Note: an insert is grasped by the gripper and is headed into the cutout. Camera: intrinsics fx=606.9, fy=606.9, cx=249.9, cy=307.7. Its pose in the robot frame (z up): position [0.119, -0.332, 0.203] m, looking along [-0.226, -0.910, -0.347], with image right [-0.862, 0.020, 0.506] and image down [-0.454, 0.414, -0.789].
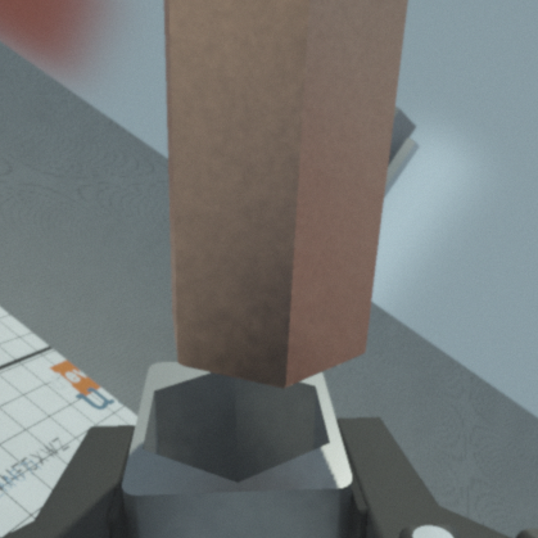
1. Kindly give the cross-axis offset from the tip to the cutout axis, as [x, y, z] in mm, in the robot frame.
[3.7, -2.8, -2.3]
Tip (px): [263, 337]
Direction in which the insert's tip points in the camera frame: [-0.03, 0.91, 0.41]
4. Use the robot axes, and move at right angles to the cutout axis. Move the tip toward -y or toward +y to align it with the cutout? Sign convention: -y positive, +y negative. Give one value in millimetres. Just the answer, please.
+2.8
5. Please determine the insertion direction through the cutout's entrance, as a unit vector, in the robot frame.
[-0.52, 0.00, -0.86]
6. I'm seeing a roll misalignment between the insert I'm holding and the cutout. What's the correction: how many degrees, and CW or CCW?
7.3° CW
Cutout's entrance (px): [235, 415]
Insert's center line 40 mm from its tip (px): [276, 34]
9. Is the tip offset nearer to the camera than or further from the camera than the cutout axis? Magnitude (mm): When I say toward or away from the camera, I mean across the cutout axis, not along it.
Nearer, 2.8 mm
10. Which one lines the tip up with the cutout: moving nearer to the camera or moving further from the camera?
Further
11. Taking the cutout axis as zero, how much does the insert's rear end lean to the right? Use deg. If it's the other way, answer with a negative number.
+2.3
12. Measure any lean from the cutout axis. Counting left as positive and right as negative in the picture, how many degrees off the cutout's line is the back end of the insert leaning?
-2.3°
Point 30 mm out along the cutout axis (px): [231, 233]
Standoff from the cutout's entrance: 15.1 mm
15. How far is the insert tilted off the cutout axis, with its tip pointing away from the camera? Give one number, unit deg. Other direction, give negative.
+0.1
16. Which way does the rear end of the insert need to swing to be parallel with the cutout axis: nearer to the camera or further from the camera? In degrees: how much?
Further, 0.1°
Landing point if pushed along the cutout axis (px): [264, 424]
